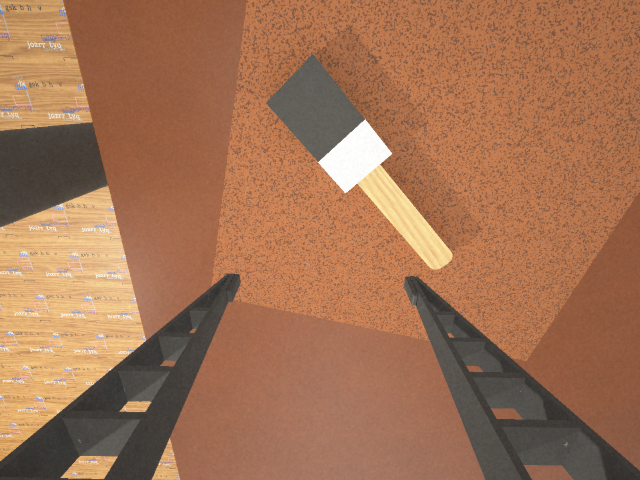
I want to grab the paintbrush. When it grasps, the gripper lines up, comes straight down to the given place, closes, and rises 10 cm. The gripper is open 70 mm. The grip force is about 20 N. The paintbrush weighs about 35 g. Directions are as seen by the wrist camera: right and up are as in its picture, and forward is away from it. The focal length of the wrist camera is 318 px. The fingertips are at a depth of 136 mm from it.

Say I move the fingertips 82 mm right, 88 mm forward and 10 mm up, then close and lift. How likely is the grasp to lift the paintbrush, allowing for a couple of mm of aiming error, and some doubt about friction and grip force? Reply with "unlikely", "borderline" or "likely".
borderline
